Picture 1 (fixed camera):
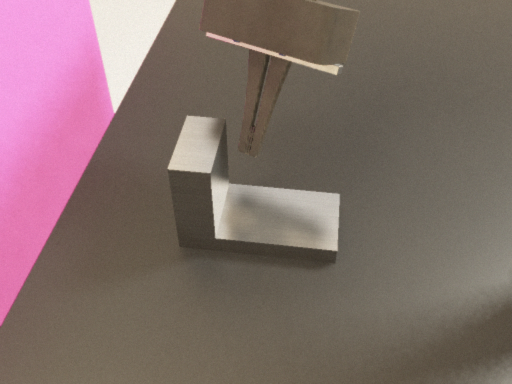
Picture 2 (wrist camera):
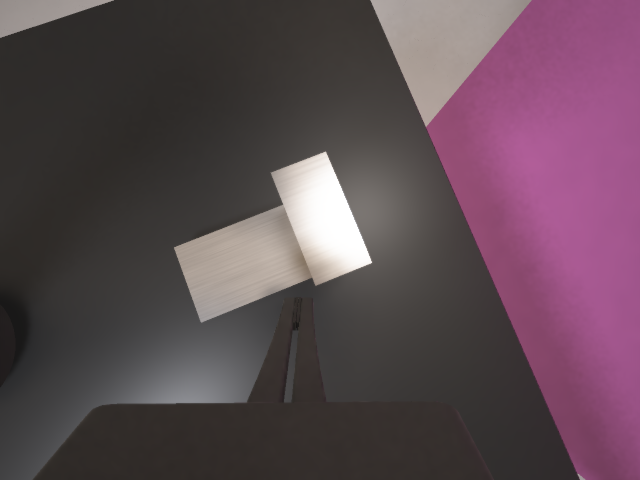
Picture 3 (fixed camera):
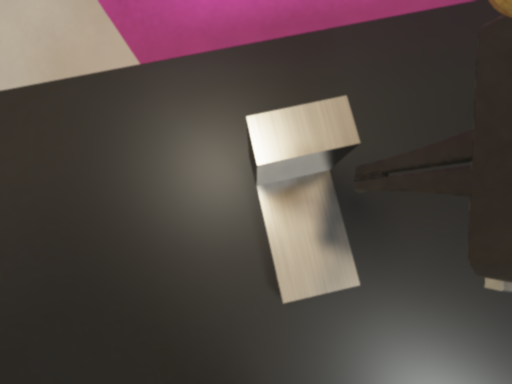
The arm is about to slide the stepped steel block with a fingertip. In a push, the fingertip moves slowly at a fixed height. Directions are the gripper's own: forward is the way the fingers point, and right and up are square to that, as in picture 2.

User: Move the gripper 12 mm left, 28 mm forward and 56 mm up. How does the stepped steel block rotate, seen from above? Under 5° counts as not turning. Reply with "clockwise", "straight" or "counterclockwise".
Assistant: straight
